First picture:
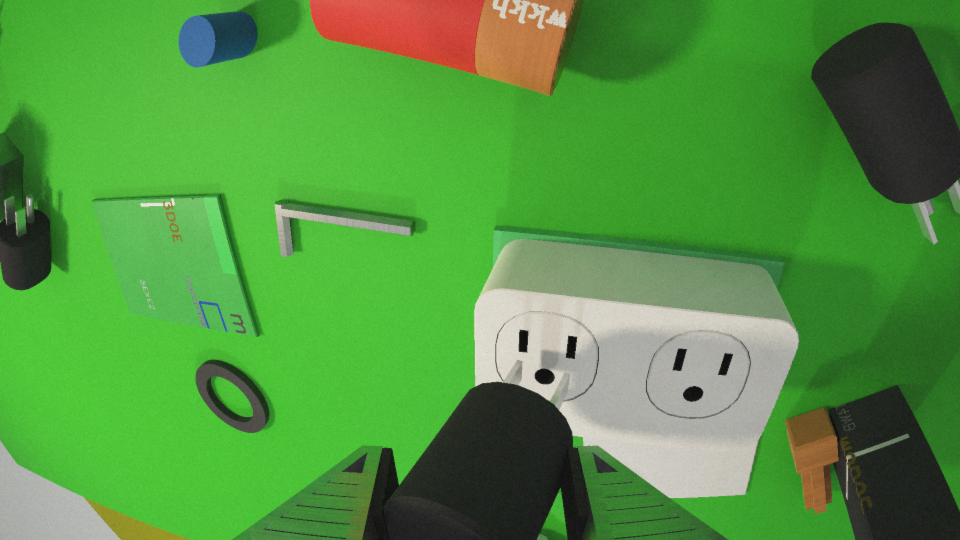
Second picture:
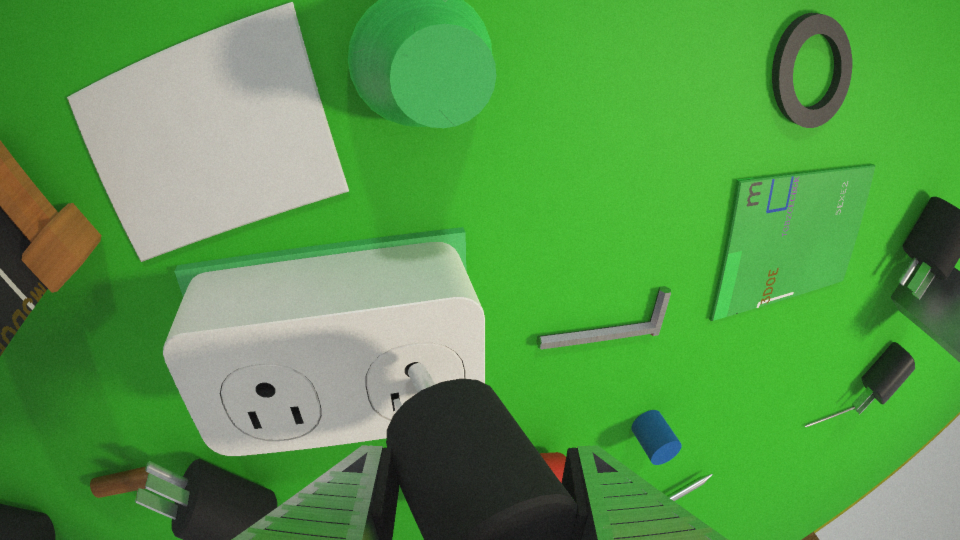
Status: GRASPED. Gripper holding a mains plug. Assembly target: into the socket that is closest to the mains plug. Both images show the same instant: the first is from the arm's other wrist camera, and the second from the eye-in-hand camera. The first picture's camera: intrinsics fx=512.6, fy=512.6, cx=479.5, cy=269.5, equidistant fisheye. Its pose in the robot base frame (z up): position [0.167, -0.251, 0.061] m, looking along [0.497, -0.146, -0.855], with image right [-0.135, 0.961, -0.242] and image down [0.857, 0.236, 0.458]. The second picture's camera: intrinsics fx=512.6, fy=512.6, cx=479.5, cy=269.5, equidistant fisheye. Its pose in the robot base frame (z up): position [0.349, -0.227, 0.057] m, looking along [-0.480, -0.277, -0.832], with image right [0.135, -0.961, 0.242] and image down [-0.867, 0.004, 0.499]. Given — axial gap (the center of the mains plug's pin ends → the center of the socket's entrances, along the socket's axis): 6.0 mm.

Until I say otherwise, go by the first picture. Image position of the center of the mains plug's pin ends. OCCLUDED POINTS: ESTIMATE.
(541, 389)
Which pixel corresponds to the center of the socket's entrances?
(546, 359)
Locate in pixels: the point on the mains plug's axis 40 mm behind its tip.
(476, 504)
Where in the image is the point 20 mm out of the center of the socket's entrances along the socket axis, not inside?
(534, 410)
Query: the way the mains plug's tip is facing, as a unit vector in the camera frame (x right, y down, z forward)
[0.42, -0.44, 0.79]
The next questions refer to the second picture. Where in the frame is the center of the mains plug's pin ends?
(417, 386)
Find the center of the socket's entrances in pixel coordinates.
(416, 385)
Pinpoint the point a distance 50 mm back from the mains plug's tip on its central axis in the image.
(504, 538)
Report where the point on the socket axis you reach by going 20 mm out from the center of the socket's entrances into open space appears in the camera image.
(428, 439)
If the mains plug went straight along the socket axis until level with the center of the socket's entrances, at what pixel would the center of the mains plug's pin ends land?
(414, 371)
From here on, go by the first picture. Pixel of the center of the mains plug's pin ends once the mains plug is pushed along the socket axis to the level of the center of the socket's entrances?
(544, 375)
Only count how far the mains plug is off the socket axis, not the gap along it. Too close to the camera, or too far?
Too far.
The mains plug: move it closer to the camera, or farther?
Closer
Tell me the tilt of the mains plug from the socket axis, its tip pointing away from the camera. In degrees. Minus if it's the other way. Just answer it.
-2
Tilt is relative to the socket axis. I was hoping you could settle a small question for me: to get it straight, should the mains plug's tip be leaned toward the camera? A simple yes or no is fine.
No
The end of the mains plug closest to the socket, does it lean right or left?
It leans right.
